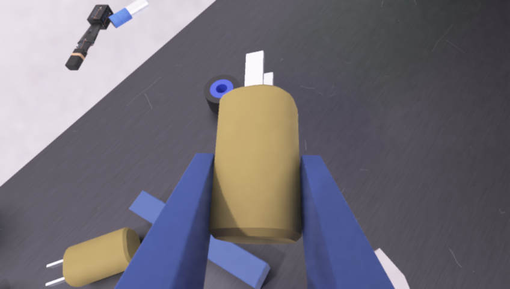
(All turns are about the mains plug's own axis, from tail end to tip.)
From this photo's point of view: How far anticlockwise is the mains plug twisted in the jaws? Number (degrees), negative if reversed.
+18
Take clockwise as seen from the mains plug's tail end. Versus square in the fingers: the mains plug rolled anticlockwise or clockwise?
Anticlockwise
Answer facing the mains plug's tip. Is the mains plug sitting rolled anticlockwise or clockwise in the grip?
Clockwise
